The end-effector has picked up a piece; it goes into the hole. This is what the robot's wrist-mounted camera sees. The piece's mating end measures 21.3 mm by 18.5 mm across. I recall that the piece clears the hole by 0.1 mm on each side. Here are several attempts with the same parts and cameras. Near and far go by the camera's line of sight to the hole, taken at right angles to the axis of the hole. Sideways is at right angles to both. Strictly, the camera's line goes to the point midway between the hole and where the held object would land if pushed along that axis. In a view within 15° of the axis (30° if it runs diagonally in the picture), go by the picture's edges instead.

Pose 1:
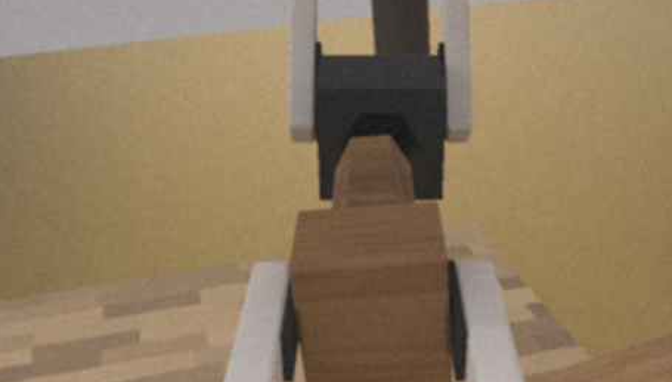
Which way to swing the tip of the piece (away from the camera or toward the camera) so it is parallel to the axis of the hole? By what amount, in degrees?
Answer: 0°
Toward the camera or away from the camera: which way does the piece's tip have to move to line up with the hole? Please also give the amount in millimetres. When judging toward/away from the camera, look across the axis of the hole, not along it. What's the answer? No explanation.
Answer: toward, 2.5 mm
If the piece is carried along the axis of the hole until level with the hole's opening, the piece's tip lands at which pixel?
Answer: [372, 154]
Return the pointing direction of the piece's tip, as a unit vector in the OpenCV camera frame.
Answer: [-0.03, -0.49, 0.87]
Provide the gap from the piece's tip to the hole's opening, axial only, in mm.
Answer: 9.9 mm

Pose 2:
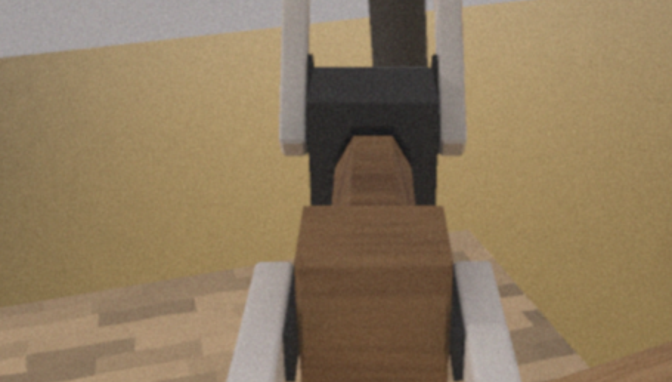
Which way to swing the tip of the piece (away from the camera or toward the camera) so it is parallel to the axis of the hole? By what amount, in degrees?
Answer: 0°
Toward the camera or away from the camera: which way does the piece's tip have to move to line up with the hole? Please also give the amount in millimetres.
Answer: 0.0 mm
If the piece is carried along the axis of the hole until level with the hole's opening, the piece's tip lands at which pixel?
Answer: [373, 161]
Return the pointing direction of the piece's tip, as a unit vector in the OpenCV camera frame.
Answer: [-0.03, -0.49, 0.87]
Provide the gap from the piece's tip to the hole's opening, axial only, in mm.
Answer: 4.5 mm

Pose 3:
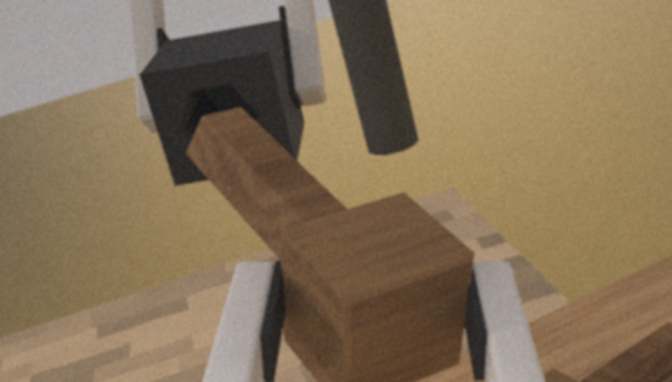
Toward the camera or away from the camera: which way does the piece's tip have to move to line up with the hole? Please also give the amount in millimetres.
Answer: away, 3.5 mm
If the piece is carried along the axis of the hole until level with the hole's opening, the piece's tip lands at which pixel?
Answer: [233, 115]
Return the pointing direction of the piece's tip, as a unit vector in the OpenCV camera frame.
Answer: [-0.55, -0.55, 0.63]
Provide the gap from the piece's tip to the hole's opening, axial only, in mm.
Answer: 22.1 mm

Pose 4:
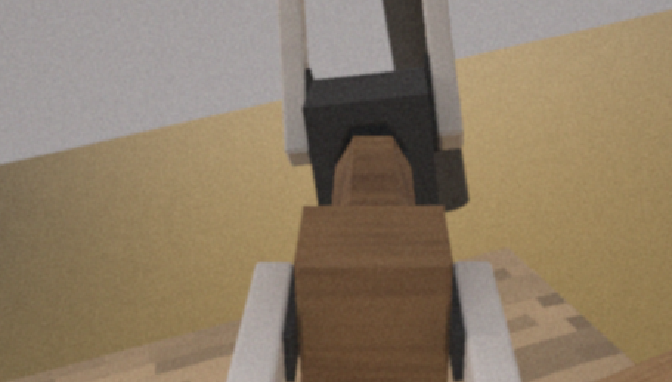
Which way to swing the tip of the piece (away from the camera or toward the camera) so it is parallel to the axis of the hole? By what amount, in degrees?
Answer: away, 3°
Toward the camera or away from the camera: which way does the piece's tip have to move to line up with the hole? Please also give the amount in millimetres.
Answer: away, 1.9 mm
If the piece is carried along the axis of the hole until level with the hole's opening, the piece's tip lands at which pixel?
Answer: [374, 151]
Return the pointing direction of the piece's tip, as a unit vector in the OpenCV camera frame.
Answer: [-0.03, -0.49, 0.87]
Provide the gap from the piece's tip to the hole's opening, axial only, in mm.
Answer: 15.3 mm

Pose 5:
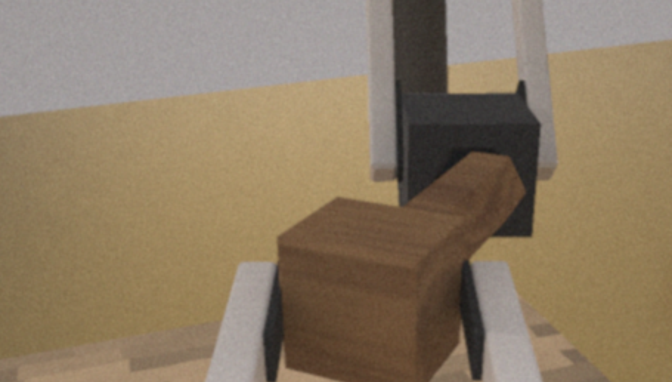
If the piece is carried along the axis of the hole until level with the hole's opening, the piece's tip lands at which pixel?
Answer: [487, 178]
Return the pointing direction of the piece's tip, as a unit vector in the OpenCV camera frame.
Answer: [0.40, -0.41, 0.82]
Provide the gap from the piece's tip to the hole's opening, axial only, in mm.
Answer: 6.0 mm
